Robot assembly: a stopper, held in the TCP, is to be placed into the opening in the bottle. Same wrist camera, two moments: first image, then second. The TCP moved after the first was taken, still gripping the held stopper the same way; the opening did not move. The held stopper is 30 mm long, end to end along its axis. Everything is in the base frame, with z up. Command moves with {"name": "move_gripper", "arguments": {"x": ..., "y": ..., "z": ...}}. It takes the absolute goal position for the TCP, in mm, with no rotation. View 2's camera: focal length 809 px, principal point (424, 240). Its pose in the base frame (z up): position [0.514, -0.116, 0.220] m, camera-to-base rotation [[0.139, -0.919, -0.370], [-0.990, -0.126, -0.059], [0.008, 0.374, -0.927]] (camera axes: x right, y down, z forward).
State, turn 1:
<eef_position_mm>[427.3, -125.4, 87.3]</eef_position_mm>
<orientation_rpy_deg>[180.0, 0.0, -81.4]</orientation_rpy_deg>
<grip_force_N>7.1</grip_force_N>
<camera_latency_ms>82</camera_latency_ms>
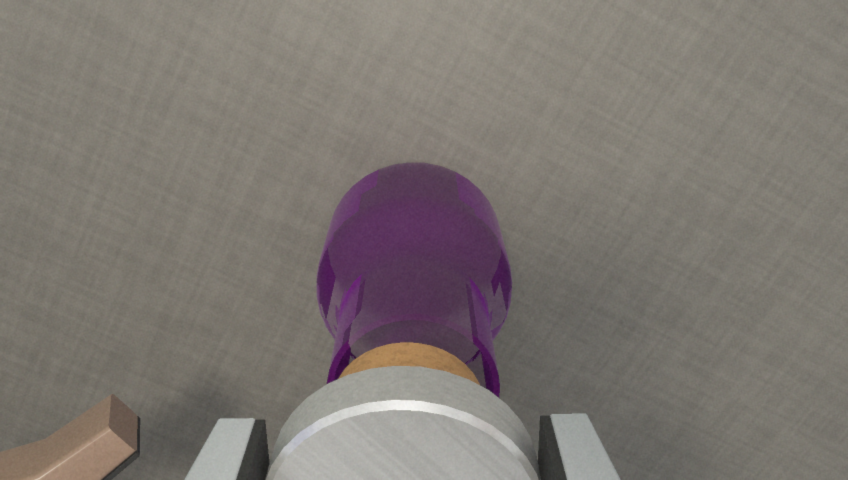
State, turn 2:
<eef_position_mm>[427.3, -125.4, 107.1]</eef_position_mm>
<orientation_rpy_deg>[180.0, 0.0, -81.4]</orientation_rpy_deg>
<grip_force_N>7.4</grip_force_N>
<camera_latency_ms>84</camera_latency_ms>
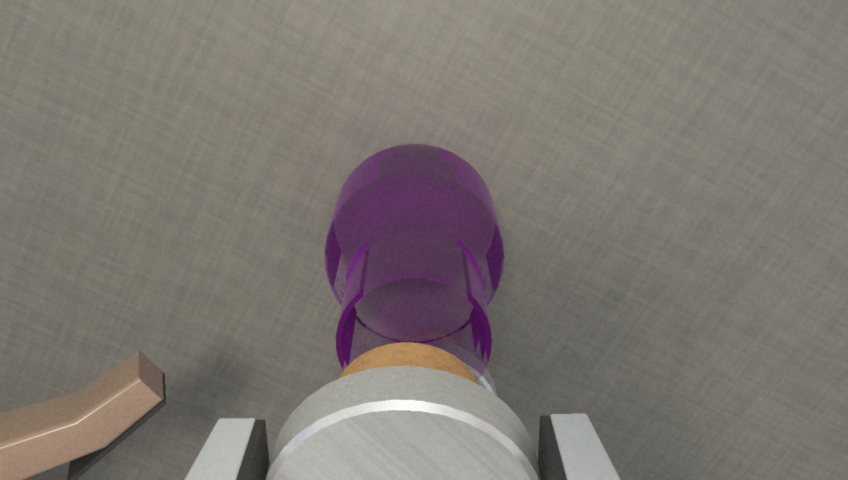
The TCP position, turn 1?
[427.3, -125.4, 87.3]
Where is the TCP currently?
[427.3, -125.4, 107.1]
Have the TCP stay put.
{"name": "move_gripper", "arguments": {"x": 427.3, "y": -125.4, "z": 107.1}}
